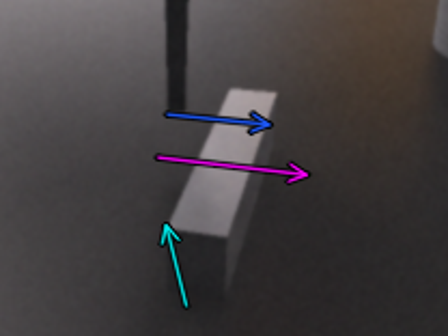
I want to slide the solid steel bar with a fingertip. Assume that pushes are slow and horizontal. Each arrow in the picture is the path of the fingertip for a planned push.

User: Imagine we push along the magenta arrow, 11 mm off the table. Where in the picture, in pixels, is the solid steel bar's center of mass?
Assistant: (228, 181)

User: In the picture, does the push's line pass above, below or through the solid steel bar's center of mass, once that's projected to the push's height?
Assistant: Above it

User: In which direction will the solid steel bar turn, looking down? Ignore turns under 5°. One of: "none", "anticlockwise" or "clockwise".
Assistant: clockwise
